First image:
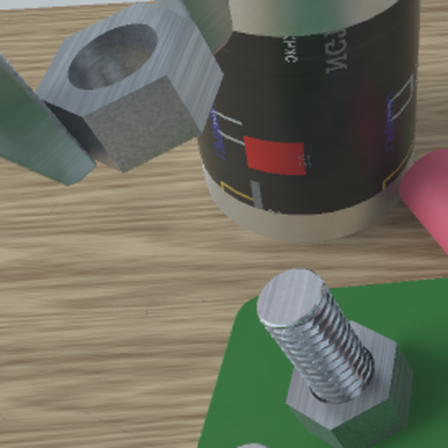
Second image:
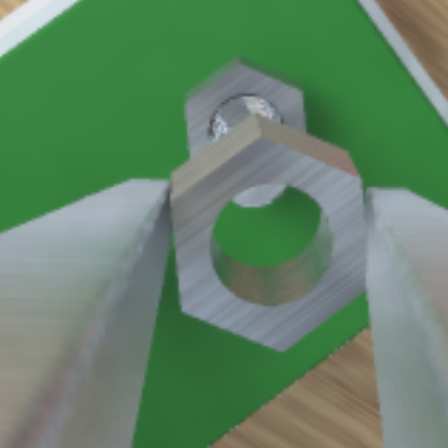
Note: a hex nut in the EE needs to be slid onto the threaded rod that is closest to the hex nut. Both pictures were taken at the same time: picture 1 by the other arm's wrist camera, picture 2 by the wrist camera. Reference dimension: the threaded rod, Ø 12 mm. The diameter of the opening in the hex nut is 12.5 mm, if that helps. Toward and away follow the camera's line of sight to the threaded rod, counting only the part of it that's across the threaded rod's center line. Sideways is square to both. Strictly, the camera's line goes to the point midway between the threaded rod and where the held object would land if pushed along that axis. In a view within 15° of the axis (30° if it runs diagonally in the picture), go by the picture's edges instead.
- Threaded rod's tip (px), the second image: x=252, y=166
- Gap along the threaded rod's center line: 0.0385 m
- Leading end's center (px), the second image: x=264, y=210
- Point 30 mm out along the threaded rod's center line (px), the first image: x=201, y=167

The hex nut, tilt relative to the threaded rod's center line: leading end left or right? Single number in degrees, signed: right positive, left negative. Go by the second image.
-1

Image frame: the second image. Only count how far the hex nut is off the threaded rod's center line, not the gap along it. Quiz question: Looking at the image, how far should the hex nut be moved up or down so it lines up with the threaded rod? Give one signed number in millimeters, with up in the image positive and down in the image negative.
-4.9 mm

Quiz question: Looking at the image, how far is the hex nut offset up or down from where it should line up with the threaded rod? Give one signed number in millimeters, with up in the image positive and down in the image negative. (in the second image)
+4.9 mm
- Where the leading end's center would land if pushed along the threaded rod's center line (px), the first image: x=269, y=285
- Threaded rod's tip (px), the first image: x=288, y=295

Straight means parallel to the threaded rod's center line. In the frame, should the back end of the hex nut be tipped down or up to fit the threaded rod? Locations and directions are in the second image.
up

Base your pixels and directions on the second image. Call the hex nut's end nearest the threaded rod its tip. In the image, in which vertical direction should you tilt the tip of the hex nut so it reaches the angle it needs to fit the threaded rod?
Down
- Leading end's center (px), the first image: x=150, y=113
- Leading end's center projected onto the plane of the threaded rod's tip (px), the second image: x=250, y=133
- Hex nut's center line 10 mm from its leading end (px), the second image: x=271, y=244

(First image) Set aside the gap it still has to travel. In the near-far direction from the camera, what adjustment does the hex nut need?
Move it nearer the camera.
